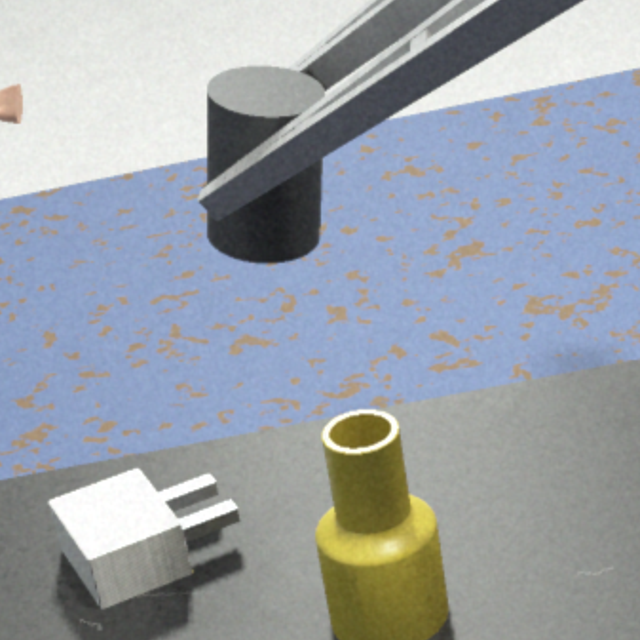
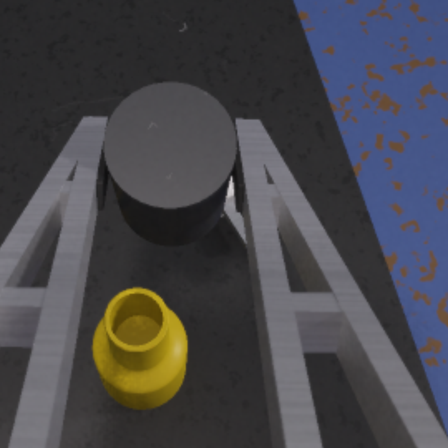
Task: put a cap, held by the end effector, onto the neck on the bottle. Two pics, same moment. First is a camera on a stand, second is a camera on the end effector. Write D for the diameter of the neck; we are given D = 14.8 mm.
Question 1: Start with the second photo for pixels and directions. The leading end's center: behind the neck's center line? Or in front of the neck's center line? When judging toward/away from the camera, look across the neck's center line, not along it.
behind

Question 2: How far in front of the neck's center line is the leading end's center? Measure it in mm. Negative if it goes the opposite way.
-12.4

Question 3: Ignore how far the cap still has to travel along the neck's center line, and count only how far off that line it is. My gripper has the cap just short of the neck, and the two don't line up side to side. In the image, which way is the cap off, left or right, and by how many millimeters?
Right, 8.7 mm

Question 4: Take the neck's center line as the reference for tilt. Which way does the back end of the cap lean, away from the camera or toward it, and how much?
Toward the camera, 10.0 degrees.

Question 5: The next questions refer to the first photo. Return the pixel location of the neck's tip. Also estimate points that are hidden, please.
(360, 431)

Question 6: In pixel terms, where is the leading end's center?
(263, 236)

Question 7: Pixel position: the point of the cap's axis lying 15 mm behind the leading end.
(265, 163)

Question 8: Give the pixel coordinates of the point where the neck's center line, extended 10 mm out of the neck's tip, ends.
(353, 387)

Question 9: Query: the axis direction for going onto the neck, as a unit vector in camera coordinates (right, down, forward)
[0.05, 0.82, 0.57]

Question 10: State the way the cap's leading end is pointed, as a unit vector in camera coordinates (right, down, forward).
[-0.13, 0.82, 0.56]

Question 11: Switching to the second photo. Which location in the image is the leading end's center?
(171, 193)

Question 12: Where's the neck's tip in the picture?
(136, 319)

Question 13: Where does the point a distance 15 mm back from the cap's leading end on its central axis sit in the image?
(171, 170)

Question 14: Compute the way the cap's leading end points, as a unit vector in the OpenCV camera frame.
[0.02, 0.31, 0.95]

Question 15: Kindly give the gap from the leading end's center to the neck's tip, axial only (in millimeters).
38.9 mm

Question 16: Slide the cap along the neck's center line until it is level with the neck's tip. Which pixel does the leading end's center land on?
(171, 265)

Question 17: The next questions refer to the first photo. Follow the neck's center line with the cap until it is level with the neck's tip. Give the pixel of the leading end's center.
(296, 413)
